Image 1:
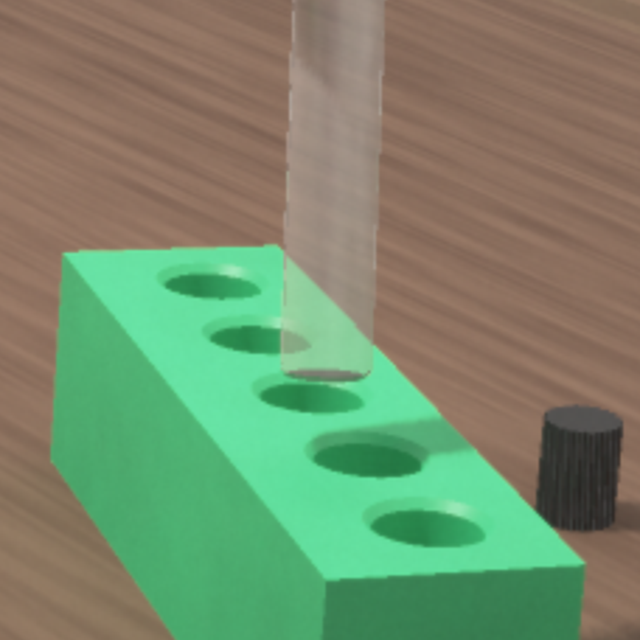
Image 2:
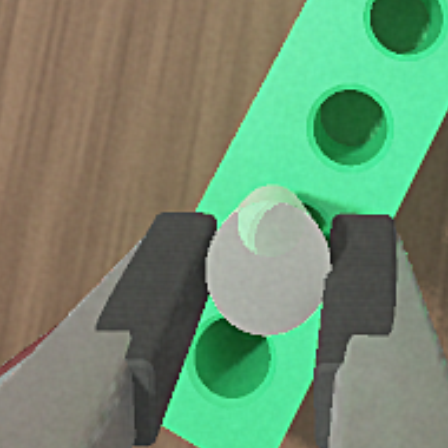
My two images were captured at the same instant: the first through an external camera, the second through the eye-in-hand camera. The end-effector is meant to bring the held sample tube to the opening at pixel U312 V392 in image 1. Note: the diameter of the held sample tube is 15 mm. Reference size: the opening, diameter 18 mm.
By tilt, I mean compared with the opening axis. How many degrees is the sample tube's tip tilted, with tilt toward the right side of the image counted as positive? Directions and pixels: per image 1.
2°
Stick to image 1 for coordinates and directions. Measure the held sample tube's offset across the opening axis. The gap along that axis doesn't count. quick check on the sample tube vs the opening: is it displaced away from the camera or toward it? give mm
toward the camera, 26 mm
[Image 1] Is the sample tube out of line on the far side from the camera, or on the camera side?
On the camera side, 26 mm.
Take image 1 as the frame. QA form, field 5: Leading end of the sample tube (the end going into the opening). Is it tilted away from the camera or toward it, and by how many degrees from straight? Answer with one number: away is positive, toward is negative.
-10°
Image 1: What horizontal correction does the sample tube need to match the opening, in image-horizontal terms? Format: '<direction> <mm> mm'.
left 2 mm
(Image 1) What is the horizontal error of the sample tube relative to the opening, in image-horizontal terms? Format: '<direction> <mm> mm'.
right 2 mm
